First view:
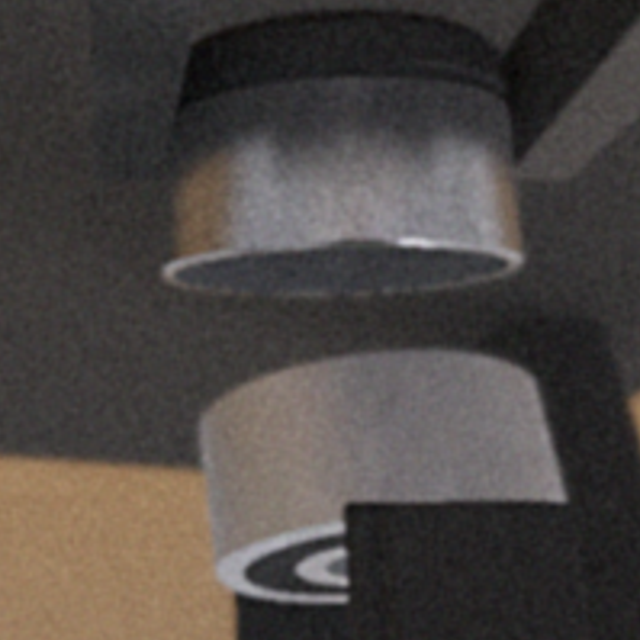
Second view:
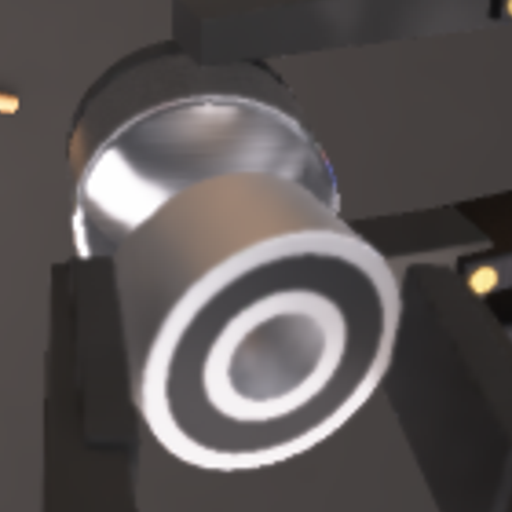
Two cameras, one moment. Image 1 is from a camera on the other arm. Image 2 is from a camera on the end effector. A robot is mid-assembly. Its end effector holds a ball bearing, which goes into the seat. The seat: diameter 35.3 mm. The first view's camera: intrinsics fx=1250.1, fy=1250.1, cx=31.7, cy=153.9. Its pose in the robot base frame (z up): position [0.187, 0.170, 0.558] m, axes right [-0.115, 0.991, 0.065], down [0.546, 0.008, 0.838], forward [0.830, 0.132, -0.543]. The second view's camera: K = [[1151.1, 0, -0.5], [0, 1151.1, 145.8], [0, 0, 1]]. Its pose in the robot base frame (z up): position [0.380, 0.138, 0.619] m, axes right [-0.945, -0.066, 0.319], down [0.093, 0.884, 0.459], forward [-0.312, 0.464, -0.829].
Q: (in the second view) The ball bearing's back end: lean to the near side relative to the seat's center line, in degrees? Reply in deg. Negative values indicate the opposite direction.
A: -7
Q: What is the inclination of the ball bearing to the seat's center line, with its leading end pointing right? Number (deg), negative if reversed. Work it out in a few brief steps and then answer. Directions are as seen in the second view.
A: Leading end at [218, 288]
10 mm back along its center line: [255, 332]
If it were straight, that would be at [231, 333]
The difference has a component of 23.4 px right
At about 8.17 px/mm, that's 23.4 / 8.17 = 2.9 mm
Its back end leans asin(2.9 / 10) = 17° that way, so its leading end points left
Answer: -17
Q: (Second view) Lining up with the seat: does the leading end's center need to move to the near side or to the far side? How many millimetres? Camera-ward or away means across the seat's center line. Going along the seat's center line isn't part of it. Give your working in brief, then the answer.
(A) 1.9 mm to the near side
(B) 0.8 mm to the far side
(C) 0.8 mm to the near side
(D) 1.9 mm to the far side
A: The second view: leading end at [218, 288], seat at [204, 217]
The first view: leading end at [364, 414], seat at [336, 273]
Let g be the gap along the axis, d the offset away from the second view's camera, and s the offset to the right in the second view
s ≈ -0.9 mm
In the second view it looks 9.4 mm out along the axis: 0.52 g + 0.86 d = 9.4
In the first view it looks 14.9 mm out along the axis: 0.99 g - 0.14 s = 14.9
Solving: g = 14.9 mm, d = 1.9 mm
Answer: A
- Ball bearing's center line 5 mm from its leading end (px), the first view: [372, 461]
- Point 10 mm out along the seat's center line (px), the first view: [341, 367]
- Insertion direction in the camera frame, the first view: [0.00, -0.97, 0.24]
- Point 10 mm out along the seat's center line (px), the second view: [215, 254]
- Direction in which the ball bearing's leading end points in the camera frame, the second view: [-0.30, -0.44, 0.85]
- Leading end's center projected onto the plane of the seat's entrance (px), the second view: [202, 230]
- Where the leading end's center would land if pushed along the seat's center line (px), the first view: [355, 273]
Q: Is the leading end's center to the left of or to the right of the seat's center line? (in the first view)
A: Right
